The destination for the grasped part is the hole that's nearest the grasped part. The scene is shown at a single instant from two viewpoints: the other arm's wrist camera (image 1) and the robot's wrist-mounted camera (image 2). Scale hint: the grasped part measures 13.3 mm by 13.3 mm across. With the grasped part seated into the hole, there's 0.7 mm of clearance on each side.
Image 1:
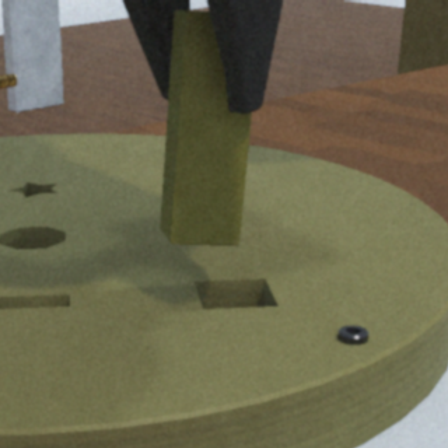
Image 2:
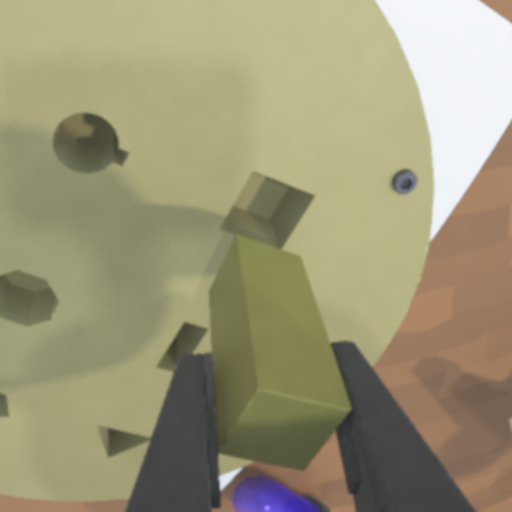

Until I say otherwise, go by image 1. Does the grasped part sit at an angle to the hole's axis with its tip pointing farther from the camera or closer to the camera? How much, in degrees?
8 deg closer

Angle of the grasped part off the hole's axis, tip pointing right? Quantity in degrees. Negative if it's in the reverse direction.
-3

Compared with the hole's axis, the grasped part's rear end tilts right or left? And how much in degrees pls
3 deg right

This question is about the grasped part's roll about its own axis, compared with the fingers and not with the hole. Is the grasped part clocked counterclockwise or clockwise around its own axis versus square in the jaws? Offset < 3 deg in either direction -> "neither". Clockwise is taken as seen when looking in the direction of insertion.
Clockwise

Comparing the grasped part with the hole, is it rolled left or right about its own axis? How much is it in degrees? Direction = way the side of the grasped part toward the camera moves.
4 deg right

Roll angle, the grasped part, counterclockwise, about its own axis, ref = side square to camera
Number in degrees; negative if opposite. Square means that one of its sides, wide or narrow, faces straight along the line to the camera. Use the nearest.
12
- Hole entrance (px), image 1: (235, 293)
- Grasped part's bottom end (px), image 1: (198, 238)
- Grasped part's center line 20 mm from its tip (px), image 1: (206, 133)
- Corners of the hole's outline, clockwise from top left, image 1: (194, 281), (265, 278), (278, 306), (202, 309)
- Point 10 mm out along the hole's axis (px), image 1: (236, 246)
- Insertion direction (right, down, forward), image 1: [0.03, 0.88, 0.47]
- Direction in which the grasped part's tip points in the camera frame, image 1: [-0.04, 0.93, 0.36]
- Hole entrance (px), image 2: (267, 212)
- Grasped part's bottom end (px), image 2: (254, 273)
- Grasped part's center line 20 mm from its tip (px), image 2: (265, 336)
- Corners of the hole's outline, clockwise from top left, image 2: (252, 170), (315, 195), (280, 250), (218, 229)
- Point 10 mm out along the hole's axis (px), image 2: (277, 240)
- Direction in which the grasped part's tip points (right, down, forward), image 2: [-0.02, -0.30, 0.95]
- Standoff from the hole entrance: 11.5 mm
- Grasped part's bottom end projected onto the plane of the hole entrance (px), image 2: (245, 238)
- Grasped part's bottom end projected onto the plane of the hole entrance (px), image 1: (197, 292)

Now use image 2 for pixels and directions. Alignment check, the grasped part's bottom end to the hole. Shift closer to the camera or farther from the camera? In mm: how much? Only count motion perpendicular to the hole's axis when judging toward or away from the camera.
4.6 mm closer

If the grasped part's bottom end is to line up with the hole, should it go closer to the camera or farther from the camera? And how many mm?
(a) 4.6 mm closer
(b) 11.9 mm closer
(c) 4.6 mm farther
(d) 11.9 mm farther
a

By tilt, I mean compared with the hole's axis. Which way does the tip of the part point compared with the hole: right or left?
Right

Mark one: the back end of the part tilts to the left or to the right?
left
